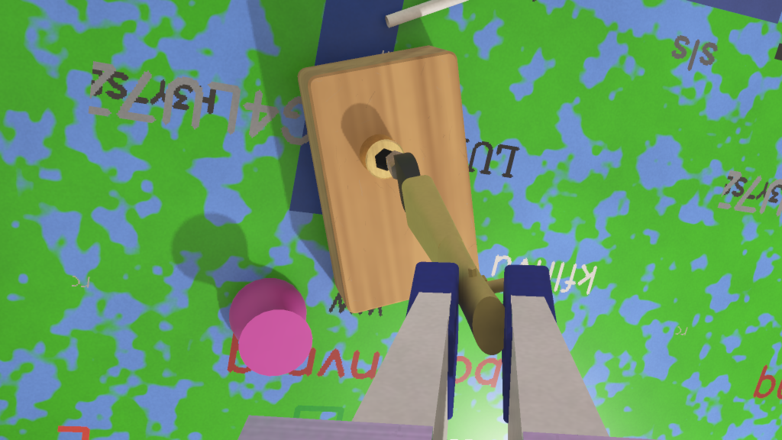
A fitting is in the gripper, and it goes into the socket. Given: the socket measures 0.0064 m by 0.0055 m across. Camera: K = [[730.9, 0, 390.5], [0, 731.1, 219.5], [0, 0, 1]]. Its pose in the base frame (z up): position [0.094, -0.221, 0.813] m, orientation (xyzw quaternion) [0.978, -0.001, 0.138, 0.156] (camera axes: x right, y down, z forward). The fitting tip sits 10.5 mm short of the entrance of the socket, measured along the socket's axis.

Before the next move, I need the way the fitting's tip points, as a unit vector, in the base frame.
[0.12, 0.05, -0.99]
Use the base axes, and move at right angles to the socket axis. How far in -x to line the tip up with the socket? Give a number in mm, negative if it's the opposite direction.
-0.3
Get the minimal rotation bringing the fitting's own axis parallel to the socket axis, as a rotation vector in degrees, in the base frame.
[-3, 7, 0]
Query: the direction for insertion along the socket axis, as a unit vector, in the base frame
[0.00, 0.00, -1.00]
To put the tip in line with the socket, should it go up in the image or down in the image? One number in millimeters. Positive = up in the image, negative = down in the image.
-2.4
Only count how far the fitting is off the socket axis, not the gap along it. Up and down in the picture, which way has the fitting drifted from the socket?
Up
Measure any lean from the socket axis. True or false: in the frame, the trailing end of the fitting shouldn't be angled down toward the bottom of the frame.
True
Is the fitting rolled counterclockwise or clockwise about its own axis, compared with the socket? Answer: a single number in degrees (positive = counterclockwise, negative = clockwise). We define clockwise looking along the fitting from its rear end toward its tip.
1
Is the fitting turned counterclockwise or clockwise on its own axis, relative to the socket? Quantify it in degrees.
1 degree counterclockwise
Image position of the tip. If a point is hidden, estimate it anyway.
(395, 160)
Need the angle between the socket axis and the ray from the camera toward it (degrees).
20
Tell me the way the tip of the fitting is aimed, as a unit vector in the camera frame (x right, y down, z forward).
[-0.15, -0.35, 0.92]
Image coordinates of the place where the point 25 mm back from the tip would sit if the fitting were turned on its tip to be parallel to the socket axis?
(426, 186)
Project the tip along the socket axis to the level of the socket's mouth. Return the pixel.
(384, 151)
